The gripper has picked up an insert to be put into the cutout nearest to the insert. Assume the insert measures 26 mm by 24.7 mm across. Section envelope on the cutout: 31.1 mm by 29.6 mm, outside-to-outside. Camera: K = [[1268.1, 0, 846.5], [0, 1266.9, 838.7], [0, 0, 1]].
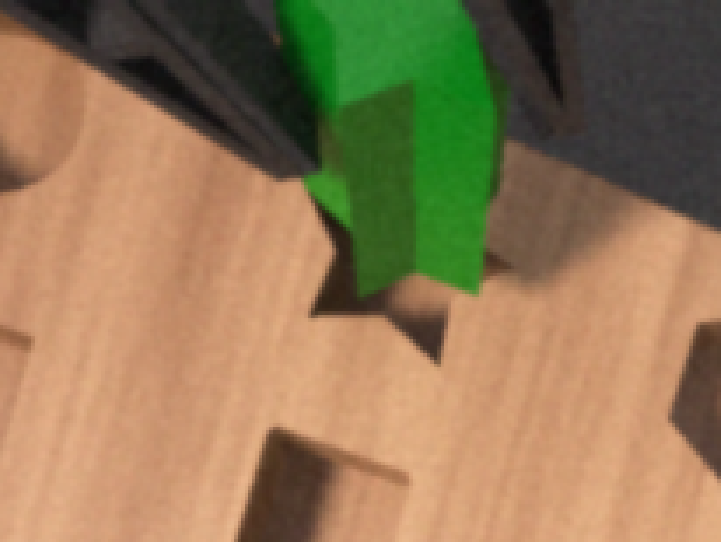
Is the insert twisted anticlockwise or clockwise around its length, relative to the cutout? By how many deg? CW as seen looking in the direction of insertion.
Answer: anticlockwise, 24°

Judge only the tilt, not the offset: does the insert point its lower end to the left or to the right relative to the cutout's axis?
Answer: left

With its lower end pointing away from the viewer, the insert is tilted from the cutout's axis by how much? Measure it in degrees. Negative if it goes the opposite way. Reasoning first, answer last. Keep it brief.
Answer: If it were straight, the insert would be seen about 18° from end-on
It's seen about 27° from end-on
Its rear end leans 27 - 18 = 9° away from the viewer, so its lower end points toward the viewer
Answer: -9

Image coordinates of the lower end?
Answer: (409, 219)

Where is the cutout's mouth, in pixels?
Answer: (400, 256)

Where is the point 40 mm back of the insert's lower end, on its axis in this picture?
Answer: (404, 33)

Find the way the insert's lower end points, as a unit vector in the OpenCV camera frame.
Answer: [-0.31, 0.05, 0.95]

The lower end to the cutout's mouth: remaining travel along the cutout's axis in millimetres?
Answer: 12.4 mm

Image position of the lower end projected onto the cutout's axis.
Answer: (394, 228)

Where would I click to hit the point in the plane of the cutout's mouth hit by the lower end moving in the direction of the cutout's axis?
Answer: (414, 248)
